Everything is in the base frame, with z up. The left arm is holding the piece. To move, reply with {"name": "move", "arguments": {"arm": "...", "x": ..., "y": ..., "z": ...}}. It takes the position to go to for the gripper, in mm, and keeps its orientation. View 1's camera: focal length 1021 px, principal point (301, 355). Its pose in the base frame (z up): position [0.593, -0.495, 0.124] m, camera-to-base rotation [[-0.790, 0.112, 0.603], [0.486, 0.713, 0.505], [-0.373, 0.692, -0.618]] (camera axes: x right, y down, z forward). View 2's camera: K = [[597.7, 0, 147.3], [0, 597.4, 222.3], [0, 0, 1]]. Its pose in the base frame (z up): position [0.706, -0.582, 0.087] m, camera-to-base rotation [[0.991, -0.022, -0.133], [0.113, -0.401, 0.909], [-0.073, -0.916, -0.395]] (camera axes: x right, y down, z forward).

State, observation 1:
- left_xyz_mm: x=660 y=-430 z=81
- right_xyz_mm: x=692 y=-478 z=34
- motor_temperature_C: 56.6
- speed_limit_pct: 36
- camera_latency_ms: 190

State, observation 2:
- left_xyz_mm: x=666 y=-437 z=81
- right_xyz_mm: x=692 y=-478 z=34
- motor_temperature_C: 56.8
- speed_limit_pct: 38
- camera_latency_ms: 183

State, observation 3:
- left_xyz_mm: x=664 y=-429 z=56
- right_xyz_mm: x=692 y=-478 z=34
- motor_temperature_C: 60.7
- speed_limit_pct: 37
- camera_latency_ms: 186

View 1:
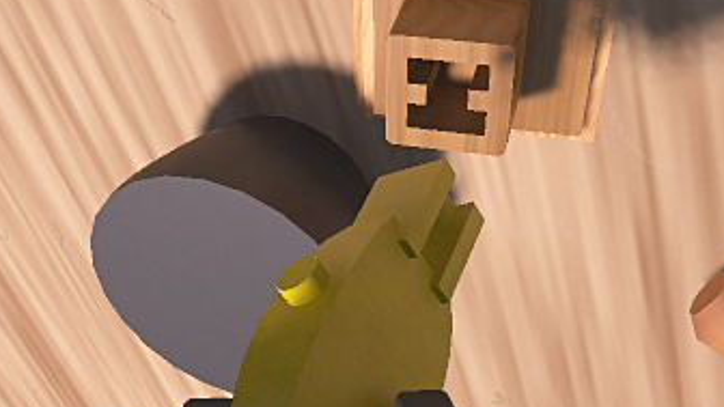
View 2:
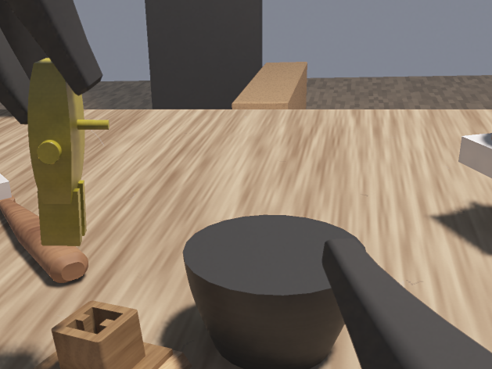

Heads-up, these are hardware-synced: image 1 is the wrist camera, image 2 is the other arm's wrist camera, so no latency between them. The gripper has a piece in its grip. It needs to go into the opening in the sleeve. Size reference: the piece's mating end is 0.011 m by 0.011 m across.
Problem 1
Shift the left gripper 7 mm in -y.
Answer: {"name": "move", "arguments": {"arm": "left", "x": 664, "y": -436, "z": 56}}
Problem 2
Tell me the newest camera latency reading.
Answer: 186 ms
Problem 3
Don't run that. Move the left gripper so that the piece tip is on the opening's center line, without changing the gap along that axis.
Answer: {"name": "move", "arguments": {"arm": "left", "x": 668, "y": -429, "z": 56}}
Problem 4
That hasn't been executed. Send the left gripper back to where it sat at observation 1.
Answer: {"name": "move", "arguments": {"arm": "left", "x": 660, "y": -430, "z": 81}}
